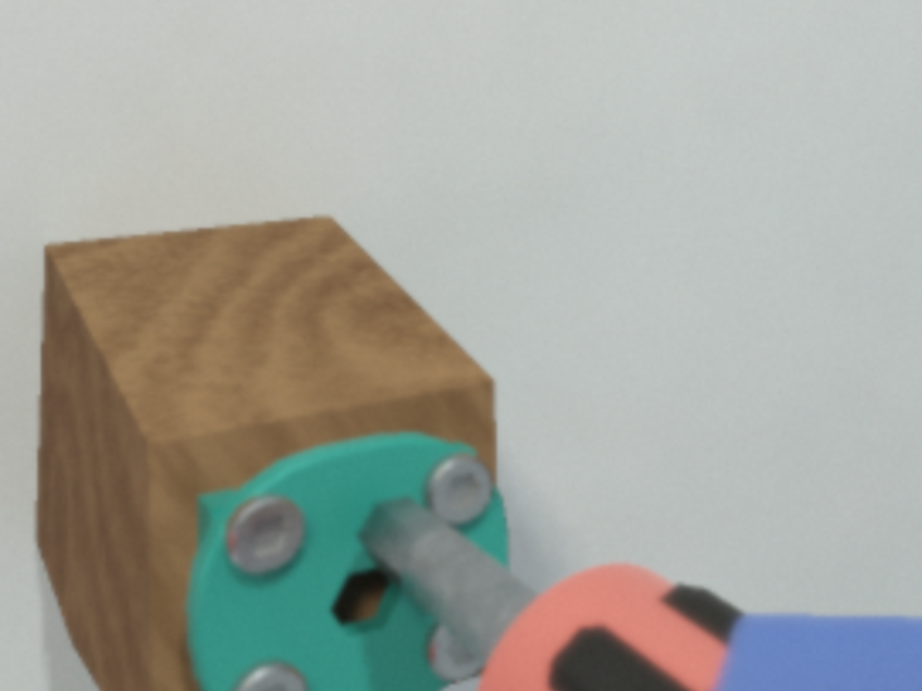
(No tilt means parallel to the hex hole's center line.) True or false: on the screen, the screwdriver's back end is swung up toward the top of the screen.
False

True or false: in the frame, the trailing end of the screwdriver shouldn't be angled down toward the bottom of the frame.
True

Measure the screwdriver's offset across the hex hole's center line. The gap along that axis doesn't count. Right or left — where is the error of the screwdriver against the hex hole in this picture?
Right

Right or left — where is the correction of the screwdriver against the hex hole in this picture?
Left

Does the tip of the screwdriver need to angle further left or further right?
Further right

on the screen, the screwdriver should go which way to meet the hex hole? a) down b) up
a

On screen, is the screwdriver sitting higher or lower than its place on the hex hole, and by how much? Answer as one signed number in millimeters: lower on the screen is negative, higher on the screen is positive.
+7.2 mm
